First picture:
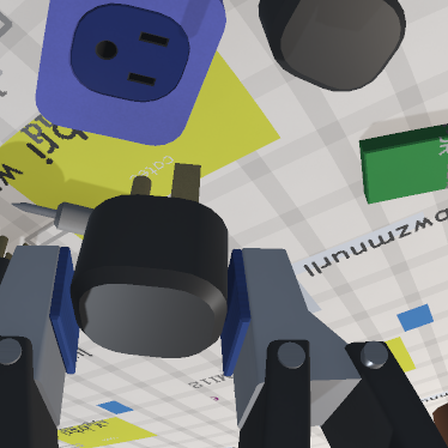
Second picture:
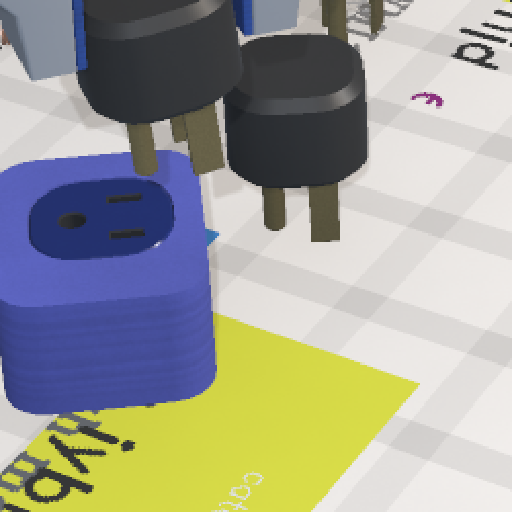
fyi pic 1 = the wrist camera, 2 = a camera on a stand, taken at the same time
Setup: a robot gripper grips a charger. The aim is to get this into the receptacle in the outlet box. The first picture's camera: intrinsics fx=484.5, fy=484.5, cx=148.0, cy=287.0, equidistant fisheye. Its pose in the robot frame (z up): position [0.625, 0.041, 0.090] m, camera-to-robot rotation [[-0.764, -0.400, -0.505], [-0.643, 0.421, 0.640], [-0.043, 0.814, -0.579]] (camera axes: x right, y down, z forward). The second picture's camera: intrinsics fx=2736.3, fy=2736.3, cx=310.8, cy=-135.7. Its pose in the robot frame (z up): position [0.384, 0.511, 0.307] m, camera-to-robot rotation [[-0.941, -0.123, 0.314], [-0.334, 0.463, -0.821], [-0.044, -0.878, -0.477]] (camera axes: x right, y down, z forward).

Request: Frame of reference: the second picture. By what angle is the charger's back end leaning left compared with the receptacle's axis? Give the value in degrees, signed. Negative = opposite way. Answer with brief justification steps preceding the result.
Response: Tip at [174, 162]
30 mm back along its center line: [152, 34]
If it were straight, that would be at [164, 33]
The difference has a component of 11.5 px left
At about 5.22 px/mm, that's 11.5 / 5.22 = 2.2 mm
Its back end leans asin(2.2 / 30) = 4° that way, so its tip points right
Final answer: 4
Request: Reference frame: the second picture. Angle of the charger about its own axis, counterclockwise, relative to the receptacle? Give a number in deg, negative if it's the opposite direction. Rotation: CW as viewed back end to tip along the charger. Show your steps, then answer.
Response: Across its tip, its midline runs from [135, 174] to [213, 150]
Matched to the receptacle, that would run from [133, 168] to [215, 155]
So it's rolled about 15° counterclockwise
Final answer: 15
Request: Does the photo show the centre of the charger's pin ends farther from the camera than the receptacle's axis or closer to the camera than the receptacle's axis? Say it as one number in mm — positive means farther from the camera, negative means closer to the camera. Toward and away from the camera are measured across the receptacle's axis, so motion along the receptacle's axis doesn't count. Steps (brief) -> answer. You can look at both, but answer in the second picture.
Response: The second picture: tip at [174, 162], receptacle at [100, 217]
The first picture: tip at [165, 183], receptacle at [128, 55]
Let g be the gap along the axis, d the offset away from the second picture's camera, and s the offset to the right in the second picture
s ≈ 15.9 mm
In the second picture it looks 9.2 mm out along the axis: 0.81 g + 0.58 d - 0.01 s = 9.2
In the first picture it looks 29.9 mm out along the axis: 0.46 g - 0.88 d + 0.07 s = 29.9
Solving: g = 25.5 mm, d = -19.4 mm
Final answer: -19.4
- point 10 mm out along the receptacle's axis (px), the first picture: [125, 73]
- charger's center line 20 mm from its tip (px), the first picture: [157, 241]
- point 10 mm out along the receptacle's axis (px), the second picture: [96, 178]
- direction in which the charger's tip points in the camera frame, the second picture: [0.12, 0.87, 0.48]
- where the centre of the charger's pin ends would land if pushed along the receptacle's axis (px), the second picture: [183, 265]
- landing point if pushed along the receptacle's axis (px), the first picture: [167, 125]
